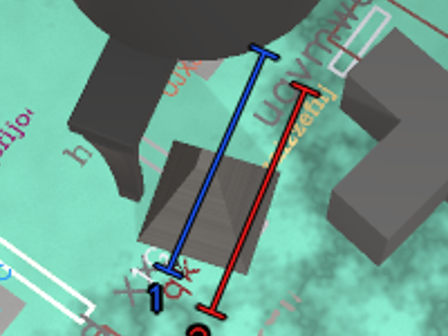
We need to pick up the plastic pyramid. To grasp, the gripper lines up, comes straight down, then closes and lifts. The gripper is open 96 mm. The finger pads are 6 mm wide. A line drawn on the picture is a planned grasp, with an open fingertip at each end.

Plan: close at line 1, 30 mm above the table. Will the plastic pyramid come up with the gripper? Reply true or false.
true
